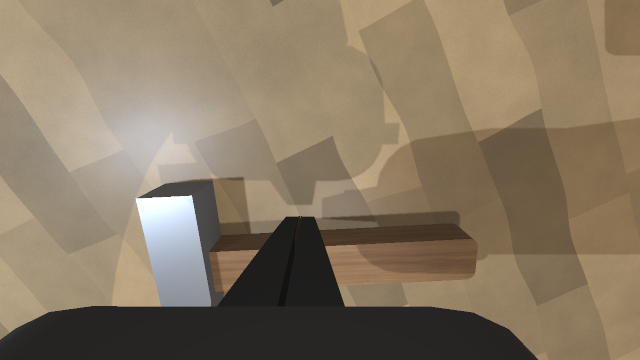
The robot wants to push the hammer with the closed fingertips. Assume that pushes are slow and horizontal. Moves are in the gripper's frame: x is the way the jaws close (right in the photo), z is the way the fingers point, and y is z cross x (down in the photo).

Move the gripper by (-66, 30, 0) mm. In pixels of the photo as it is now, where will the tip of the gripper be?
(184, 276)

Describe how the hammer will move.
It slides along with almost no turn.

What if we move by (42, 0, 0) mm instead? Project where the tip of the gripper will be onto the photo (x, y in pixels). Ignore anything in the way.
(378, 227)

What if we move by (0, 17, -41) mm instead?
(294, 306)
